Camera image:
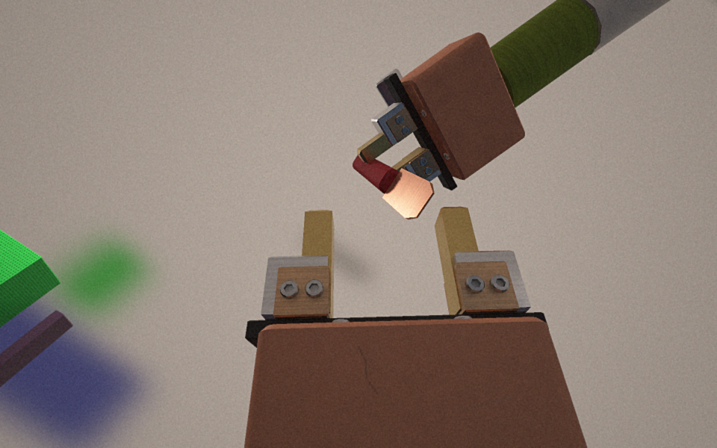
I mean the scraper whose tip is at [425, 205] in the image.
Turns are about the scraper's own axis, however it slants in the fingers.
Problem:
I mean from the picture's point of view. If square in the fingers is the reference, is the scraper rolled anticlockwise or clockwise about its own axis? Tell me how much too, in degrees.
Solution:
Anticlockwise, 23°
